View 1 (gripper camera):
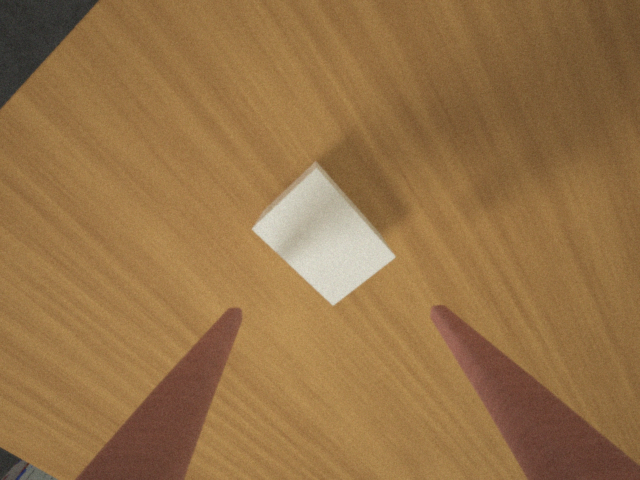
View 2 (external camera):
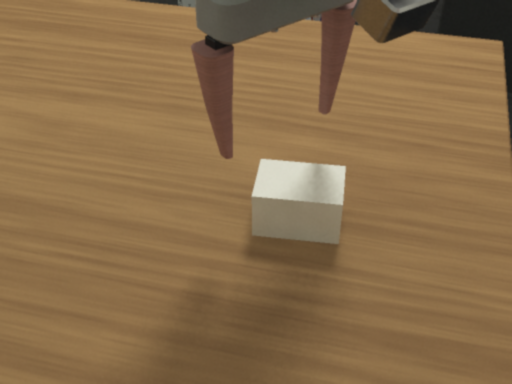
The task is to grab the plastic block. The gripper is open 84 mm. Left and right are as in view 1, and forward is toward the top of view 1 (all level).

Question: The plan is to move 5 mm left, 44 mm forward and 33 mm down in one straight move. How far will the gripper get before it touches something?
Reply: All the way

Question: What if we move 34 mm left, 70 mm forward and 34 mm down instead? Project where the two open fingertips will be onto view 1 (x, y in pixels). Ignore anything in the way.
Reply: (170, 144) and (350, 144)

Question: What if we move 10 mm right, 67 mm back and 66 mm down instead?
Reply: (285, 335) and (396, 334)

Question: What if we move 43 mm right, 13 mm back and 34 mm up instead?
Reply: (346, 403) and (582, 398)

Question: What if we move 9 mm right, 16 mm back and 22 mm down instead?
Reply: (271, 314) and (425, 312)
